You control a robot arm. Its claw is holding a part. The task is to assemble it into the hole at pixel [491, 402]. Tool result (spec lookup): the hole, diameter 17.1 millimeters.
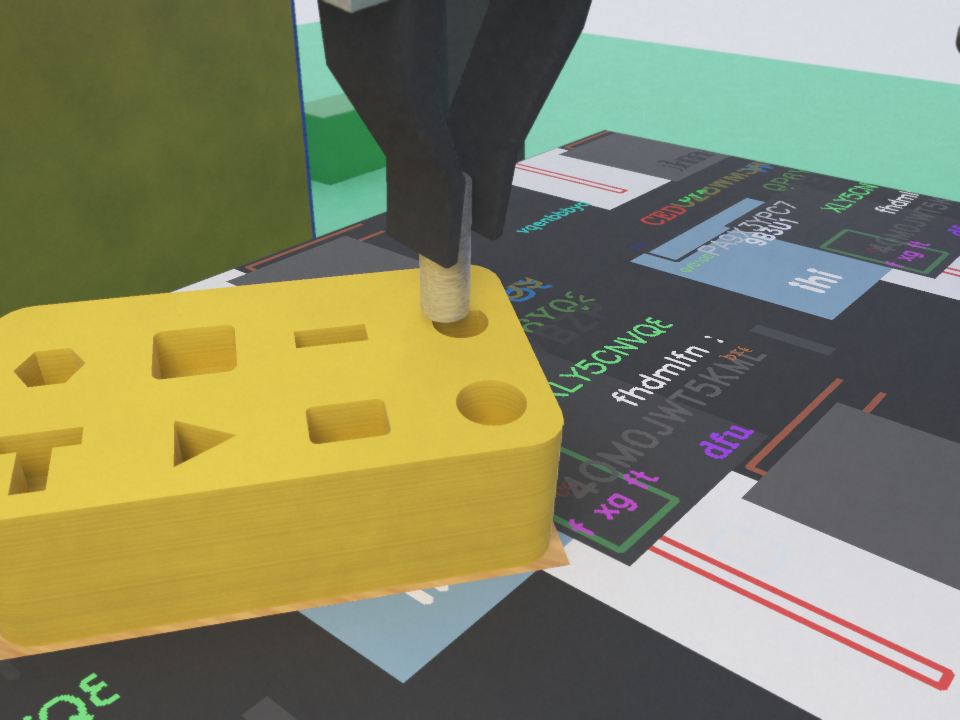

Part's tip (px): (445, 307)
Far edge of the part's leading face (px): (446, 293)
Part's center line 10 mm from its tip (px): (445, 276)
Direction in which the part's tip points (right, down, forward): [-0.02, 0.79, 0.62]
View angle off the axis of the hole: 50 deg
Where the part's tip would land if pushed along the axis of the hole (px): (445, 315)

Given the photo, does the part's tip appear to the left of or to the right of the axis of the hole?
Left

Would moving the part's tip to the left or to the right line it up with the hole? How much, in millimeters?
Right, 12.4 mm

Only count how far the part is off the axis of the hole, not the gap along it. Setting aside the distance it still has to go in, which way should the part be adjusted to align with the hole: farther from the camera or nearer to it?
Nearer

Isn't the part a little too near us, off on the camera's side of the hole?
No

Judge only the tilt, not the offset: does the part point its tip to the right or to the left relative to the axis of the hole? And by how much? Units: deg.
Right, 1 deg
